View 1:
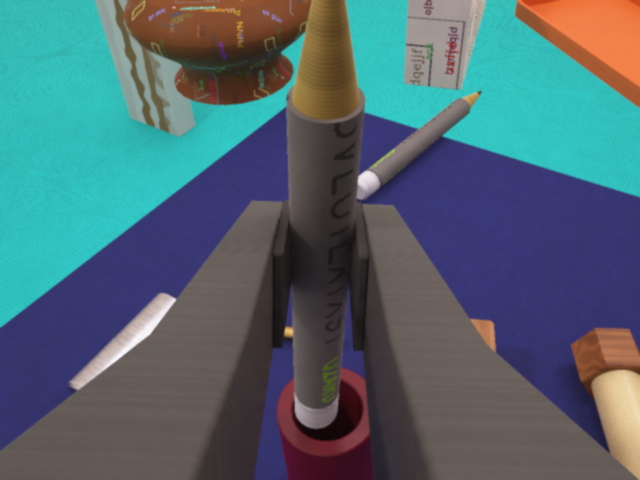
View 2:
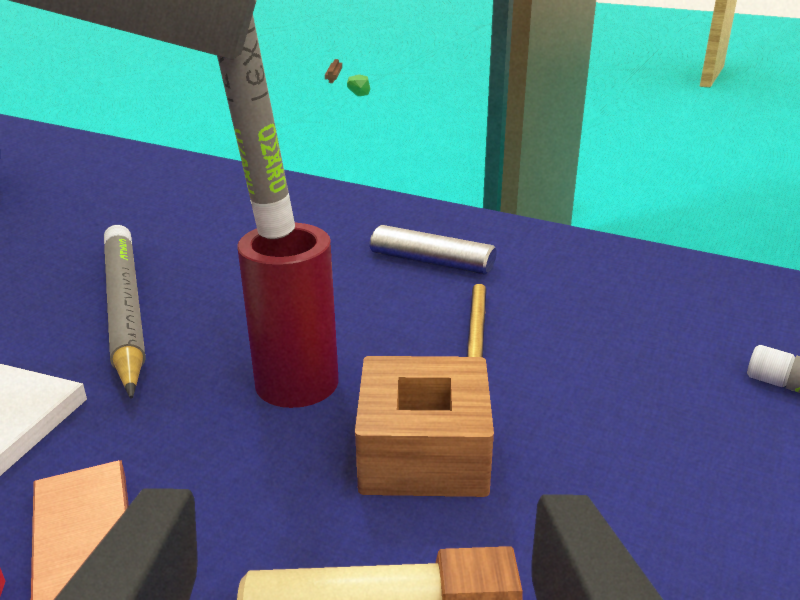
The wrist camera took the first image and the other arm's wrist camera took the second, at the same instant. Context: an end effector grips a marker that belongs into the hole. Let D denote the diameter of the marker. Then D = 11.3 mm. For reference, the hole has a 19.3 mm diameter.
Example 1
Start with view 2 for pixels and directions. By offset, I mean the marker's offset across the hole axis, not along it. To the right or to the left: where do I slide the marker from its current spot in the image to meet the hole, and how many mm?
To the right, 2 mm
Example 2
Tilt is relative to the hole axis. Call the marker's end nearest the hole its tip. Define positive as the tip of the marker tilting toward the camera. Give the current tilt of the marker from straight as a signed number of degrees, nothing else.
-4
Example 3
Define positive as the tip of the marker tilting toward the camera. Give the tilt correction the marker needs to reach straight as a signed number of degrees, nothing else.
4
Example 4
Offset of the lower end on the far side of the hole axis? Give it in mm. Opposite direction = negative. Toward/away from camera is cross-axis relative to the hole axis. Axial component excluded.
3
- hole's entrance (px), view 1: [327, 407]
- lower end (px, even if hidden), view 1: [316, 409]
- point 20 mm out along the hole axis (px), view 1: [323, 364]
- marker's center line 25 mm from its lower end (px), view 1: [317, 362]
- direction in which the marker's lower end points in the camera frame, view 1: [-0.02, 0.66, 0.75]
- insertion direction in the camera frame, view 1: [0.05, 0.73, 0.69]
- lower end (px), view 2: [277, 230]
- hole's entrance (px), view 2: [284, 241]
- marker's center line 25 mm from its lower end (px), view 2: [260, 154]
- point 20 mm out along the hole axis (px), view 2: [278, 179]
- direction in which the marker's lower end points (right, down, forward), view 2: [0.10, 0.81, 0.57]
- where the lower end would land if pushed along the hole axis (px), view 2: [277, 237]
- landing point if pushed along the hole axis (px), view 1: [316, 414]
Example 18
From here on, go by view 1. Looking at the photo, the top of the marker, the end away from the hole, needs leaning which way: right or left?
left
